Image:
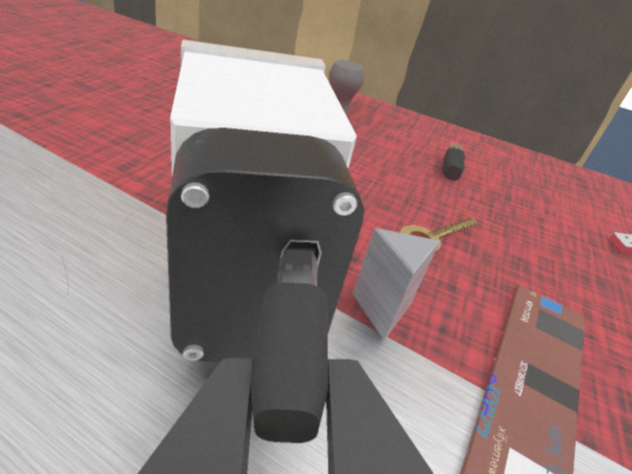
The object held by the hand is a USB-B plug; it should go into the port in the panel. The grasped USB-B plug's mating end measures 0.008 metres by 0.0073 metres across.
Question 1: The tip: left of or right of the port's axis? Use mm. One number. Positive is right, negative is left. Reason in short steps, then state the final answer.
Tip at (298, 262), port at (301, 254)
Gap along the axis ≈ 3.4 mm
Pushed straight in, it lands at (296, 252)
Its miss has a component of 4.0 px left
Scale that way ≈ 4.52 px/mm
Offset = 4.0 / 4.52 = 0.9 mm
=> -0.9
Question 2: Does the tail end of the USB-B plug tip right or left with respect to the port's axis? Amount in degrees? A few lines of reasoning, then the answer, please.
Tip at (298, 262)
30 mm back along its center line: (289, 385)
If it were straight, that would be at (323, 387)
The difference has a component of 32.8 px left
At about 6.25 px/mm, that's 32.8 / 6.25 = 5.2 mm
Its tail end leans asin(5.2 / 30) = 10° that way, so its tip points right
=> left, 10 deg
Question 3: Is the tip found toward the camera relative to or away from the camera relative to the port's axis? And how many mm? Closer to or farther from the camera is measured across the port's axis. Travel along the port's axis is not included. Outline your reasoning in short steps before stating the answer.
Tip at (298, 262), port at (301, 254)
Gap along the axis ≈ 3.4 mm
Pushed straight in, it lands at (296, 252)
Its miss has a component of 3.5 px toward the camera
Scale that way ≈ 3.34 px/mm
Offset = 3.5 / 3.34 = 1.0 mm
=> toward, 1.0 mm
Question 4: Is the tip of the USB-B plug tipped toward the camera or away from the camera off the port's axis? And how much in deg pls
away, 4 deg
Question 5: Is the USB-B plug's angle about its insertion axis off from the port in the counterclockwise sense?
Yes.
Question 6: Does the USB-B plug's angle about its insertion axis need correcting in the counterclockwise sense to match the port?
No.
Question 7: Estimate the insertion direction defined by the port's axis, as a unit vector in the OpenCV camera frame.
[-0.17, -0.63, 0.76]
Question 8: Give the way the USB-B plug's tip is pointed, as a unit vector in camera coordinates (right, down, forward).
[0.02, -0.60, 0.80]
